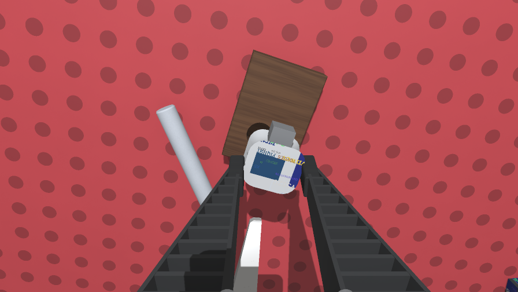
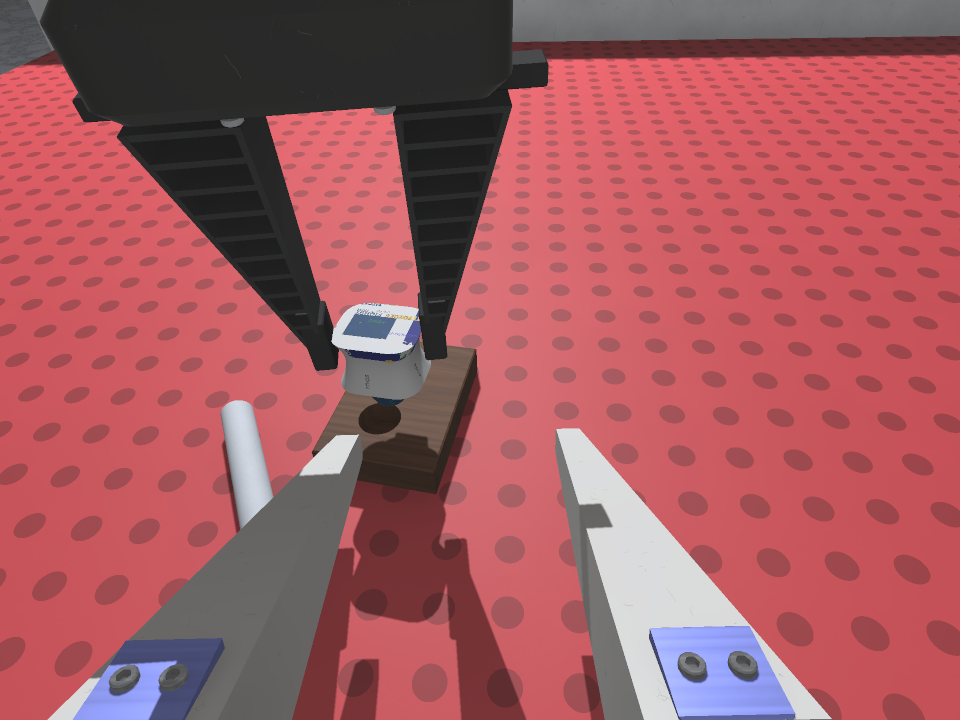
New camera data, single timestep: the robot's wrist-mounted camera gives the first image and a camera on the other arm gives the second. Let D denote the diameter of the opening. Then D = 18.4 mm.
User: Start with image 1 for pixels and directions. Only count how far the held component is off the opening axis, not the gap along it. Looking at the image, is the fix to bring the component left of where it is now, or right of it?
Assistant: The fix is to bring it left.
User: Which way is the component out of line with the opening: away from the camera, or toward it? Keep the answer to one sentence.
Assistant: It is out of line away from the camera.
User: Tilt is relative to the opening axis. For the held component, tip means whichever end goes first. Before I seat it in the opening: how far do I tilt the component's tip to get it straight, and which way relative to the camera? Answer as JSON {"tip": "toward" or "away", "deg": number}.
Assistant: {"tip": "toward", "deg": 2}
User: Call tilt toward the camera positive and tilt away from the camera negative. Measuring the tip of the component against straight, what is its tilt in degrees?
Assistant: -2°
